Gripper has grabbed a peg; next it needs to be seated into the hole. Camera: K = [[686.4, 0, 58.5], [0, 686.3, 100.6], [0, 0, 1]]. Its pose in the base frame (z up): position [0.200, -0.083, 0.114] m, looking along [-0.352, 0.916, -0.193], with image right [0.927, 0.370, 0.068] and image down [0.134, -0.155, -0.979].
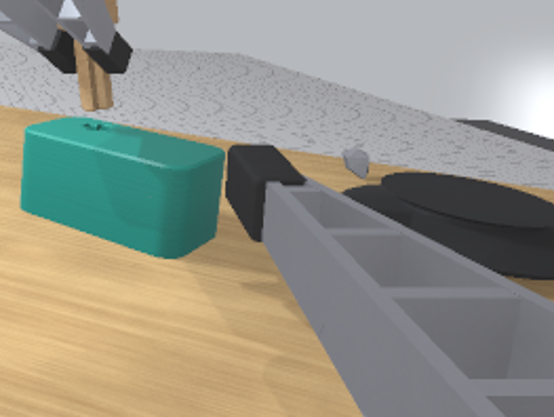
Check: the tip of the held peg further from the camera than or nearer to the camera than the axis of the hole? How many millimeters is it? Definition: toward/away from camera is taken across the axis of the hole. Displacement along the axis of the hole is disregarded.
Unclear from this view: probably between 16.0 mm nearer and 3.0 mm further. I'd look again from closer, or from another side.
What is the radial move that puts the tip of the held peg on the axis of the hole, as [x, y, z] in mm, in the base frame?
[0.4, 2.2, 0.0]
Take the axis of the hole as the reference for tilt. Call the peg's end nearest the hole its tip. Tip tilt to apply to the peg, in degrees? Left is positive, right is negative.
+11°
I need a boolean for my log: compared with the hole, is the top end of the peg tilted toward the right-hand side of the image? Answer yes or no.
no
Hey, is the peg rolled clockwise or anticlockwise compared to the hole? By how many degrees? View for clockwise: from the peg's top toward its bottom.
Hard to tell from this view: probably between 23° clockwise and 9° anticlockwise. A closer look or another angle would help.
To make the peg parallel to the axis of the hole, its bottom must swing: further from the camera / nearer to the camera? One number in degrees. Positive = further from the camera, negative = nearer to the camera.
-2
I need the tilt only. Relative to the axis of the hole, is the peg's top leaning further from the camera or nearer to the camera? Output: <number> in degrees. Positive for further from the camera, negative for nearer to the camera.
-2
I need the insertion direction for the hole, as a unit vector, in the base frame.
[0.00, 0.00, -1.00]
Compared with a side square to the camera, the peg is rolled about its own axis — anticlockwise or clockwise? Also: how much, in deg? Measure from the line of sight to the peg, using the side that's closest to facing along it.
Unclear from this view: probably between 52° clockwise and 20° clockwise. A closer look or another angle would help.
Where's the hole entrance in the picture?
[98, 127]
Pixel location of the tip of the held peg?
[97, 108]
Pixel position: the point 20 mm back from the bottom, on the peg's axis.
[92, 66]
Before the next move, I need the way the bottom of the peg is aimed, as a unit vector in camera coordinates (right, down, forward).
[0.12, 0.97, 0.21]
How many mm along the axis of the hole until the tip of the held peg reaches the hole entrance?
9.7 mm
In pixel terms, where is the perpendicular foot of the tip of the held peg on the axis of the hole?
[99, 107]
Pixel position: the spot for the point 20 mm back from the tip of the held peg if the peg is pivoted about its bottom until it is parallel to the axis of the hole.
[101, 66]
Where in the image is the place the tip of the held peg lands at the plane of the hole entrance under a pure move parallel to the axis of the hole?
[96, 127]
